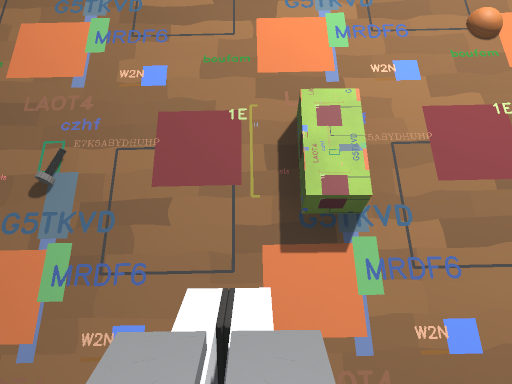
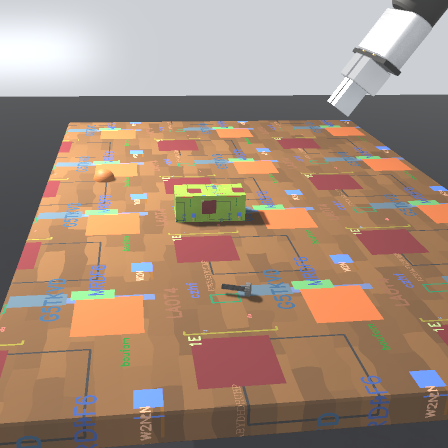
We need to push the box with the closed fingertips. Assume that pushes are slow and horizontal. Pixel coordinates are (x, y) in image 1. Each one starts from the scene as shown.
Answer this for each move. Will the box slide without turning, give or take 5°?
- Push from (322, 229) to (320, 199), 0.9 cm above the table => Yes.
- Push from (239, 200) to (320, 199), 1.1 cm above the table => No.
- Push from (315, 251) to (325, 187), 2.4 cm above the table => Yes.
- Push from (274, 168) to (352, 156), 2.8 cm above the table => No.
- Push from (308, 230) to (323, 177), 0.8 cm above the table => Yes.
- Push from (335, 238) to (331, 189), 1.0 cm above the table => Yes.
